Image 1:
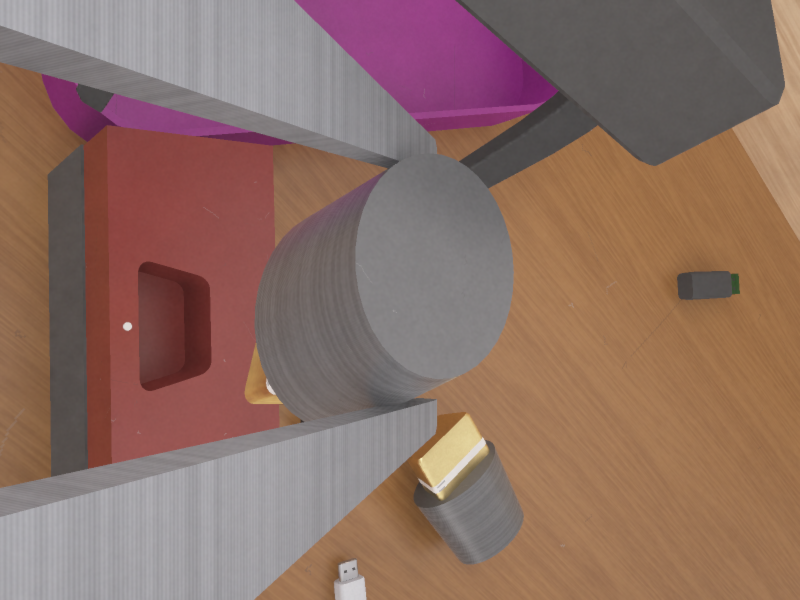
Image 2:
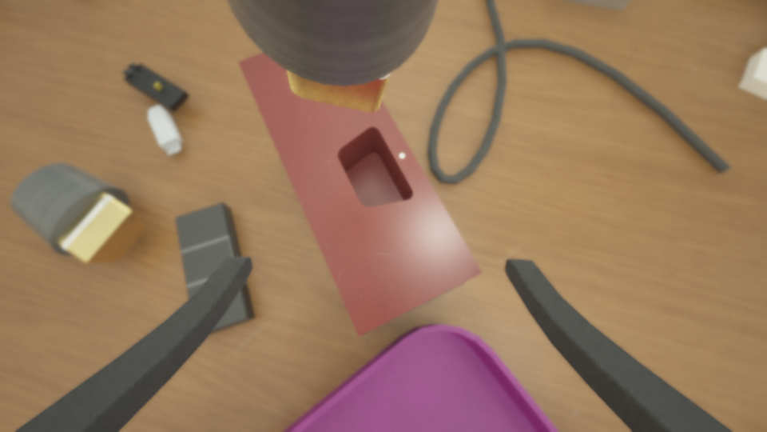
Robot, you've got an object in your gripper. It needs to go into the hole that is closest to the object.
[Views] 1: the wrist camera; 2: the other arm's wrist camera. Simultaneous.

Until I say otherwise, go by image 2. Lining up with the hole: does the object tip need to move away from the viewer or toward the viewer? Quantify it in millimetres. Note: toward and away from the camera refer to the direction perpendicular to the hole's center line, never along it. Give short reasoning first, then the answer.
Image 2: tip at (331, 44), hole at (372, 169)
Image 1: tip at (297, 338), hole at (175, 325)
Let g be the gap along the axis, d the offset away from image 2's camera, and s the offset to the right in image 2
s ≈ -7.1 mm
In image 2 it looks 25.5 mm out along the axis: 0.44 g + 0.9 d + 0.06 s = 25.5
In image 1 it looks 23.4 mm out along the axis: 0.33 g - 0.36 d - 0.87 s = 23.4
Solving: g = 54.5 mm, d = 2.1 mm
Answer: toward, 2.1 mm
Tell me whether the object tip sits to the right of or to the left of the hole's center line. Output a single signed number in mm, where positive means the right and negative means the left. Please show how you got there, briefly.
Tip at (331, 44), hole at (372, 169)
Gap along the axis ≈ 54.9 mm
Pushed straight in, it lands at (352, 166)
Its miss has a component of 19.6 px to the left
Scale that way ≈ 2.75 px/mm
Offset = 19.6 / 2.75 = 7.1 mm
Answer: -7.1
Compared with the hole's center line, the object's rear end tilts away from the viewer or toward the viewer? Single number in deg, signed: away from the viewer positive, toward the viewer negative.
-10
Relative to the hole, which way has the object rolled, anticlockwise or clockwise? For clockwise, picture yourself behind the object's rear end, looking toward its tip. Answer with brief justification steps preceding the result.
Across its tip, its midline runs from (289, 44) to (371, 44)
Matched to the hole, that would run from (293, 57) to (367, 32)
So it's rolled about 19° clockwise
Answer: clockwise
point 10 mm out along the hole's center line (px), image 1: (189, 324)
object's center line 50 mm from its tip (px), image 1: (428, 267)
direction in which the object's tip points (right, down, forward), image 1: [-0.50, 0.25, 0.83]
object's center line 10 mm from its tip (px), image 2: (331, 6)
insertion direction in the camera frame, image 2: [0.00, 0.30, 0.95]
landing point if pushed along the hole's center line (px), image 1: (199, 341)
